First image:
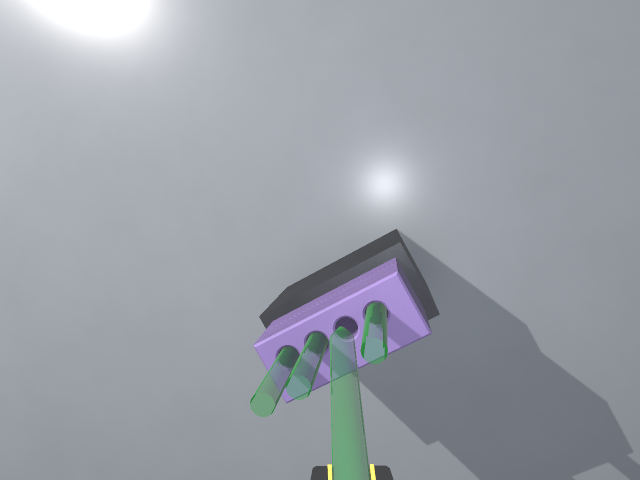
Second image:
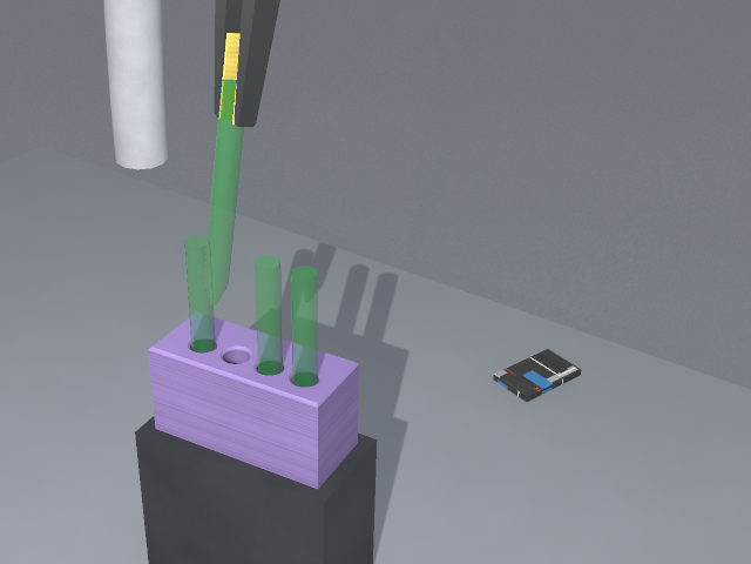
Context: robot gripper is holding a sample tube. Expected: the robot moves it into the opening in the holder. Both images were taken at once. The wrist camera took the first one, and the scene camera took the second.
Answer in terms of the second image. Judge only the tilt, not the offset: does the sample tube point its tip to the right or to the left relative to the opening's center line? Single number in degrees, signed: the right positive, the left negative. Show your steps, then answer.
Tip at (213, 304)
50 mm back along its center line: (224, 192)
If it were straight, that would be at (208, 201)
The difference has a component of 16.9 px to the right
At about 2.41 px/mm, that's 16.9 / 2.41 = 7.0 mm
Its back end leans asin(7.0 / 50) = 8° that way, so its tip points to the left
So: -8
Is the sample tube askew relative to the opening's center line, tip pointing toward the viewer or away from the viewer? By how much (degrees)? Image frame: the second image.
Toward, 12 degrees
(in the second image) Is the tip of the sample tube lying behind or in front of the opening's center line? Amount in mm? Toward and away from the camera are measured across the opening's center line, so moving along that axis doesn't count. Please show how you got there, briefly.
The second image: tip at (213, 304), opening at (236, 354)
The first image: tip at (341, 328), opening at (346, 328)
Let g be the gap along the axis, d the offset away from the second image's camera, and s the offset to the right in the second image
s ≈ -8.9 mm
In the second image it looks 22.6 mm out along the axis: 0.83 g + 0.56 d + 0.01 s = 22.6
In the first image it looks -2.3 mm across the axis (right is positive): 0.98 d - 0.2 s = -2.3
Solving: g = 30.1 mm, d = -4.2 mm
So: In front, 4.2 mm
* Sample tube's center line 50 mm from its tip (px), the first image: (346, 401)
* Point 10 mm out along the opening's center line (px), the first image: (344, 335)
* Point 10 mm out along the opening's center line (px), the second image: (235, 336)
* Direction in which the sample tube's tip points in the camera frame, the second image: [-0.13, 0.95, 0.29]
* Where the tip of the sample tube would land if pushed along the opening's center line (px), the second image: (216, 361)
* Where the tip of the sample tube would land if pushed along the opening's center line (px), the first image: (346, 311)
